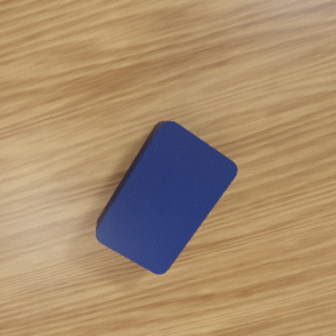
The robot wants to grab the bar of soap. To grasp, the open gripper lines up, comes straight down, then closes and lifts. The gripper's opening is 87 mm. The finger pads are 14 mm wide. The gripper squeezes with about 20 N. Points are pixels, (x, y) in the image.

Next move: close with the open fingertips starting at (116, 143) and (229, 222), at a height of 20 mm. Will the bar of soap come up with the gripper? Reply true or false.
true
